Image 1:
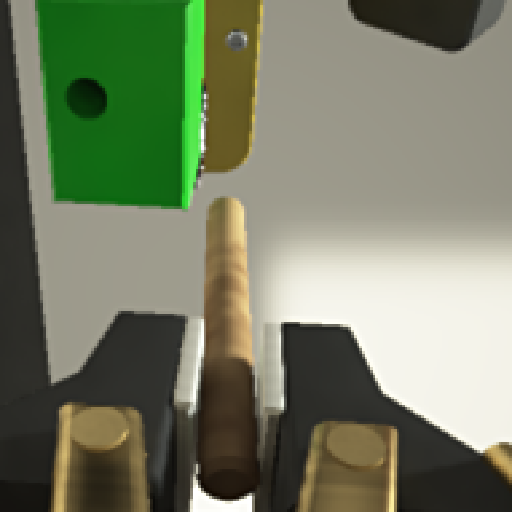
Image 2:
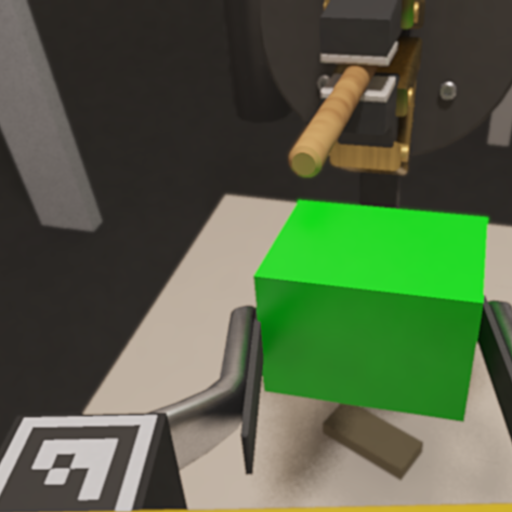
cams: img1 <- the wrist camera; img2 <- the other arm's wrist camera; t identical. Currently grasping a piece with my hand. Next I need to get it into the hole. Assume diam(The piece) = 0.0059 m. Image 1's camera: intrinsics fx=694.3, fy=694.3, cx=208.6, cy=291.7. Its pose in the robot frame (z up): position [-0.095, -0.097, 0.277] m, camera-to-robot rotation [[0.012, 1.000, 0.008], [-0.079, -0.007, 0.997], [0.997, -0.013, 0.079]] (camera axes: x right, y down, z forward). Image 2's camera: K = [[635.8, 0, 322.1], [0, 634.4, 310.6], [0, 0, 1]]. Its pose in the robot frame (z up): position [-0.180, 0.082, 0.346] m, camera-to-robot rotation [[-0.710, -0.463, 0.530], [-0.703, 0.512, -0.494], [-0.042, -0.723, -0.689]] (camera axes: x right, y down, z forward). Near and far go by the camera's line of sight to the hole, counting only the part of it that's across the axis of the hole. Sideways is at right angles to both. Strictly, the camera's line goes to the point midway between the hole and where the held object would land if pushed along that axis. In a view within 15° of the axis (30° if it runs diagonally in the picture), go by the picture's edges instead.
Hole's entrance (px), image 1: x=86, y=99
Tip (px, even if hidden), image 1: x=225, y=211
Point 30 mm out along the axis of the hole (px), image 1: x=31, y=173
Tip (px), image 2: x=303, y=163
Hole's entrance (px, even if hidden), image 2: x=396, y=284
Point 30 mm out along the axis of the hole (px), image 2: x=414, y=212
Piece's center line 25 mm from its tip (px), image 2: x=336, y=110
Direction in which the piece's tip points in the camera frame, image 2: [-0.24, 0.61, -0.75]
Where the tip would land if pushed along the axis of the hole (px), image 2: x=302, y=165
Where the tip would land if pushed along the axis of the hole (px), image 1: x=225, y=209
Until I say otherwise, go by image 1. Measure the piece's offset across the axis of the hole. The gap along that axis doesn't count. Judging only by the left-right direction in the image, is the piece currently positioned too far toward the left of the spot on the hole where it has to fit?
No
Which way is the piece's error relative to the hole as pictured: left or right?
Right
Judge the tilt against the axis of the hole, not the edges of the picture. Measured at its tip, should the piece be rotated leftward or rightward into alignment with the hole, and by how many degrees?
Rightward, 2°
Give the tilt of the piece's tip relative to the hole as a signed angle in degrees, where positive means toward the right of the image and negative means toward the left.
-2°
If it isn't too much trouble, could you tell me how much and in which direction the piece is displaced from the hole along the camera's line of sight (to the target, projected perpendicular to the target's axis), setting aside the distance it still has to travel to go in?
9.3 mm away from the camera
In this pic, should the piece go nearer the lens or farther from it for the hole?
Nearer
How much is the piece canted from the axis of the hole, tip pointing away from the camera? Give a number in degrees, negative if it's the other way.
2
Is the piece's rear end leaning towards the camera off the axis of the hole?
Yes
